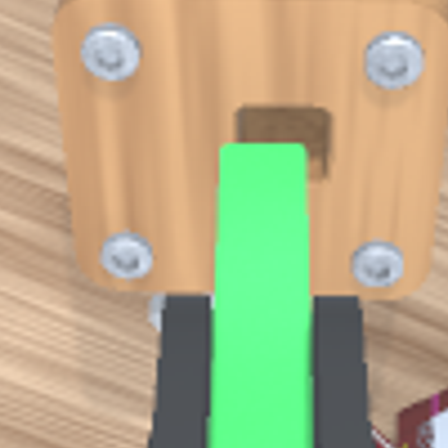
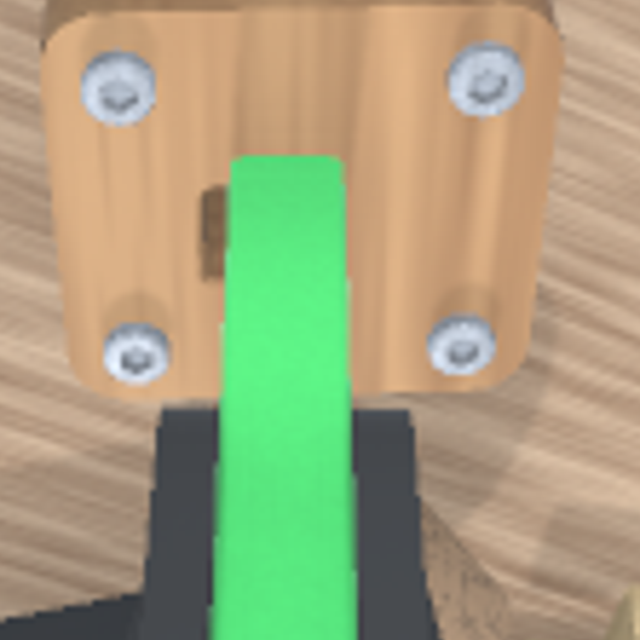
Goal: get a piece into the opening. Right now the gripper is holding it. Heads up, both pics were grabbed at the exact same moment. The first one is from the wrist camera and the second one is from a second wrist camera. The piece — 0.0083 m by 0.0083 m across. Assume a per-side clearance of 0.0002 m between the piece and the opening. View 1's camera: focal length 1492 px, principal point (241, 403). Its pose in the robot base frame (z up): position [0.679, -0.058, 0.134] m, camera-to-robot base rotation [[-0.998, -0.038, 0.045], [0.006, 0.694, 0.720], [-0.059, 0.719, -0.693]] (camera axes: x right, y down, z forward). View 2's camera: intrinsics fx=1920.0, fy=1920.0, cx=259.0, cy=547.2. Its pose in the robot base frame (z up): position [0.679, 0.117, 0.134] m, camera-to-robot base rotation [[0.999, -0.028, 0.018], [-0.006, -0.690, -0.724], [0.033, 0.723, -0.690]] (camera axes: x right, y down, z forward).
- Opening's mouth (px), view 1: (282, 147)
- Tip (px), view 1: (262, 178)
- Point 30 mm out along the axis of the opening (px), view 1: (268, 367)
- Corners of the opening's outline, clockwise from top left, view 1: (236, 108), (330, 111), (326, 185), (237, 182)
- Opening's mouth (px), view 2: (261, 237)
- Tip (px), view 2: (286, 204)
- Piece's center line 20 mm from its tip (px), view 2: (285, 384)
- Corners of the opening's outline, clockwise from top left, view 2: (201, 190), (320, 187), (318, 281), (204, 284)
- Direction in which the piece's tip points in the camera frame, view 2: [0.01, -0.72, 0.69]
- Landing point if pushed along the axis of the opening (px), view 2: (286, 199)
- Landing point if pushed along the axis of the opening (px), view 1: (263, 175)

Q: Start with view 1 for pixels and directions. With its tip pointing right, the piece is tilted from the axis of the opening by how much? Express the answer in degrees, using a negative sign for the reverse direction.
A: -3

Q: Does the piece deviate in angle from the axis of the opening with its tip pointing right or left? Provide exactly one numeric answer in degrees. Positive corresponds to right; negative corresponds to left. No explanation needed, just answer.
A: -3

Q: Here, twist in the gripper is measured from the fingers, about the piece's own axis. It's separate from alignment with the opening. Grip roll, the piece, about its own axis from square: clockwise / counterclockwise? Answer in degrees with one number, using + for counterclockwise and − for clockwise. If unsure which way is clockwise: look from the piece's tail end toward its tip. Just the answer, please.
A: 0

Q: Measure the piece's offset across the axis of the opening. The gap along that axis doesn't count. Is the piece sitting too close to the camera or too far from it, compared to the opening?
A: Too far

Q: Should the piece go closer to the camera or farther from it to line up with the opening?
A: Closer

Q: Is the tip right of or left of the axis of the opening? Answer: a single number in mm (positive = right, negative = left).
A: -2

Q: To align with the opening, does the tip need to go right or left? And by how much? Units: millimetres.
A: 2 mm right

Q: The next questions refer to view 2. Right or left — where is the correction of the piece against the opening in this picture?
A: Left

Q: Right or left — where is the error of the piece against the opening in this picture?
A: Right

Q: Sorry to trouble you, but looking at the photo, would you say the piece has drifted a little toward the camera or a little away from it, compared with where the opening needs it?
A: toward

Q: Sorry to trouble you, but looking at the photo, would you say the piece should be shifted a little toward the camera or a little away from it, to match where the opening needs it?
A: away
